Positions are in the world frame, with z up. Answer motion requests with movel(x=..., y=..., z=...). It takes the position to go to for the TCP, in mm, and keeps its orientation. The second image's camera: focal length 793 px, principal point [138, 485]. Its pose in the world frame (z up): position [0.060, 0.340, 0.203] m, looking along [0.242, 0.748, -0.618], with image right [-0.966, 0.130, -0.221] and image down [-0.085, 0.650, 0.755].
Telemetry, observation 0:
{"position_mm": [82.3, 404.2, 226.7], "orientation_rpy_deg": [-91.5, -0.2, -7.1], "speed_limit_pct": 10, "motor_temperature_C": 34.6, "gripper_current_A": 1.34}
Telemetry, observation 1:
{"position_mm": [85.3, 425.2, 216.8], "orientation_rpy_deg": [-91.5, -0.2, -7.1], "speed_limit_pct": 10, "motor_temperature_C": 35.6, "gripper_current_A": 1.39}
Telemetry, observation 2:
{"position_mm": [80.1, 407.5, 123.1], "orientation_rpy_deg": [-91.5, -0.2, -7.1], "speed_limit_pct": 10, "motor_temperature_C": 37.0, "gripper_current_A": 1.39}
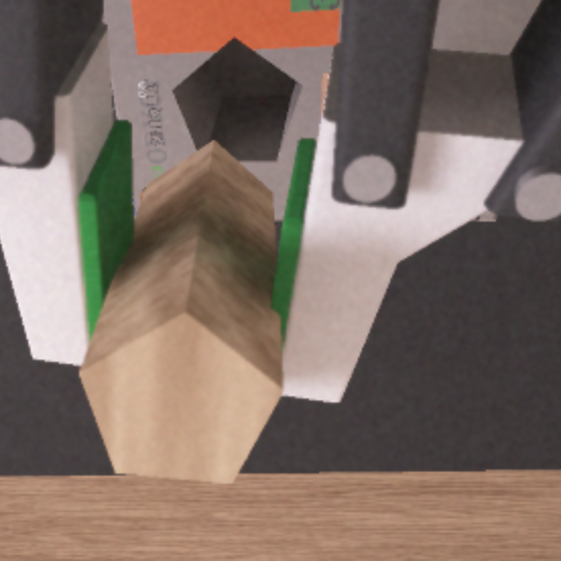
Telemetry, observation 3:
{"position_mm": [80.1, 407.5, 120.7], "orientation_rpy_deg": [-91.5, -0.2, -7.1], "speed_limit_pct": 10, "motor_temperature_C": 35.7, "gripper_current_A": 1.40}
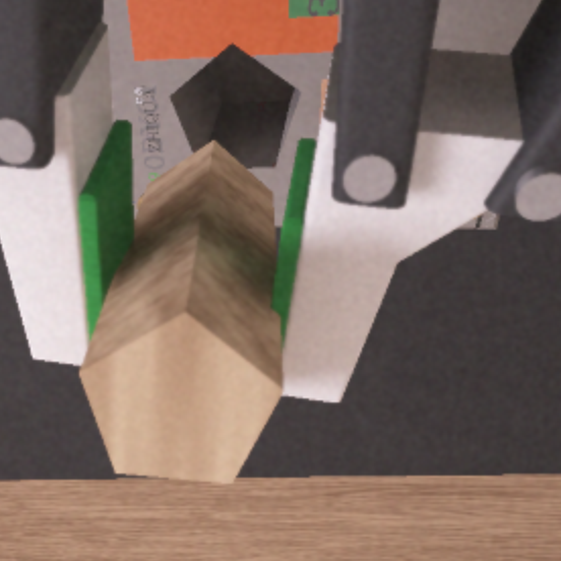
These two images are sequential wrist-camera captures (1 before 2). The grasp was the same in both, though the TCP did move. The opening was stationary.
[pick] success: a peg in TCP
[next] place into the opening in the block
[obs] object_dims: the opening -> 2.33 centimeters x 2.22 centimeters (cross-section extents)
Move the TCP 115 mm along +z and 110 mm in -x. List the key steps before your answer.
Now at [80.1, 407.5, 120.7]
Move by [-110.0, 0.0, 115.0]
x: 80.1 - 110.0 = -29.9
y: 407.5 + 0.0 = 407.5
z: 120.7 + 115.0 = 235.7
Answer: movel(x=-29.9, y=407.5, z=235.7)

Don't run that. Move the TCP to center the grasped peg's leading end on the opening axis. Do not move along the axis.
movel(x=79.5, y=404.6, z=120.7)

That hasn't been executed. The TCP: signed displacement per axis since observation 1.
[-5.2, -17.7, -96.1]

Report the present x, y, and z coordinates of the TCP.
[80.1, 407.5, 120.7]
